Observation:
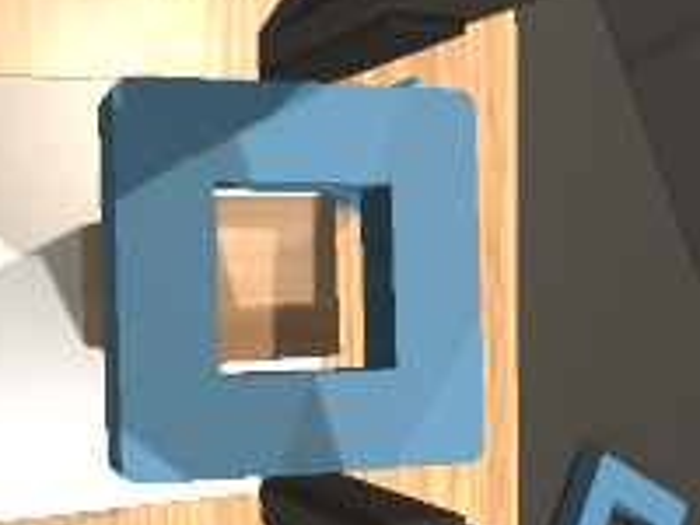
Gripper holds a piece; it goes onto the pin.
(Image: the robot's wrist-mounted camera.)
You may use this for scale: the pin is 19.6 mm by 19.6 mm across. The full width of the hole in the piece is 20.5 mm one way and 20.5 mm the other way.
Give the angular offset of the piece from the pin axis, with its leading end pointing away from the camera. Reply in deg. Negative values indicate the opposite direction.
+3
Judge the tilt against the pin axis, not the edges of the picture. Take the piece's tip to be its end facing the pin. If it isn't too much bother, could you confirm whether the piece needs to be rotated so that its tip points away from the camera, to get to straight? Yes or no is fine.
No
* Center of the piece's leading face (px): [281, 281]
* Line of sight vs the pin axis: 25°
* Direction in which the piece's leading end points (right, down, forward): [-0.25, 0.02, 0.97]
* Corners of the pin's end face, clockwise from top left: [184, 196], [334, 194], [340, 355], [190, 365]
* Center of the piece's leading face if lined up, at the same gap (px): [281, 277]
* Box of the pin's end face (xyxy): [184, 194, 340, 365]
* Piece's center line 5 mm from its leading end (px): [298, 278]
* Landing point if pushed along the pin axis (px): [264, 281]
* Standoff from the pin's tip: 4.4 mm
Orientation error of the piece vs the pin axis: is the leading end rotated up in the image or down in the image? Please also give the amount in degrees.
2° down
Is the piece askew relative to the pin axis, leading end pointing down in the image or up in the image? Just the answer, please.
Down
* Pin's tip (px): [264, 278]
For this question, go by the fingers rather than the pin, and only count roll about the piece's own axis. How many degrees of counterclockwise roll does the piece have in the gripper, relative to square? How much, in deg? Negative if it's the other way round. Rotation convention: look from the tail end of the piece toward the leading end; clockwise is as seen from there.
0
